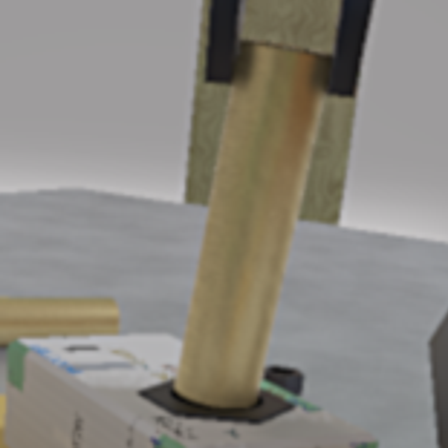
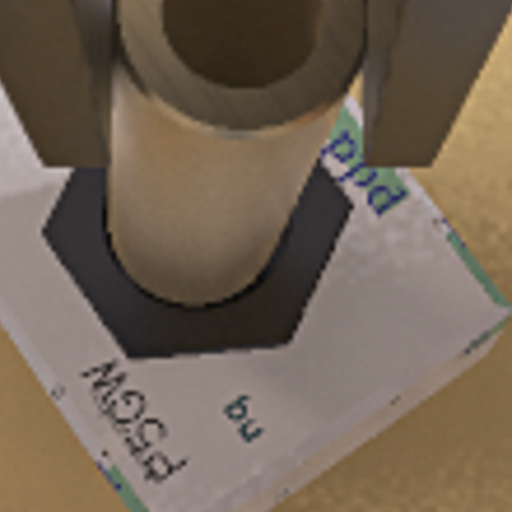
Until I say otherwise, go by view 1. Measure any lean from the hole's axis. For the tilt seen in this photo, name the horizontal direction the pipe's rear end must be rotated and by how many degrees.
Left, 5°

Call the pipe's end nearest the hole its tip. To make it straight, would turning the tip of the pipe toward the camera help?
Yes
